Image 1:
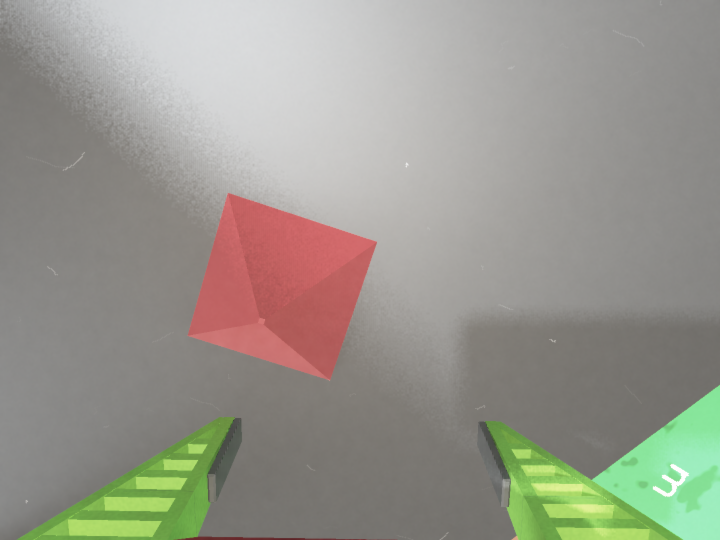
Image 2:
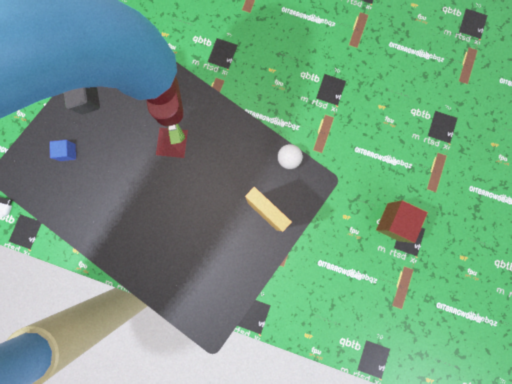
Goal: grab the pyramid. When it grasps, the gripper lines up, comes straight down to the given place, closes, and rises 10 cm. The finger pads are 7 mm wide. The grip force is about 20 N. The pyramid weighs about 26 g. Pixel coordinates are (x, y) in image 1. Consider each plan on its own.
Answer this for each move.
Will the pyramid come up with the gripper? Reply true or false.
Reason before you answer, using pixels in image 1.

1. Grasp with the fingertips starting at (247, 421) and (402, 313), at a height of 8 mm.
Way in: clear.
The fingers overlap it by 2 mm from their tips.
They meet a corner or a slope.
That's too steep for friction to hold.
Answer: false

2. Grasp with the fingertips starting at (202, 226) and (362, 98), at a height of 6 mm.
Way in: clear.
The fingers overlap it by 1 mm from their tips.
They only catch its edge, so the first finger pushes it aside.
Answer: false
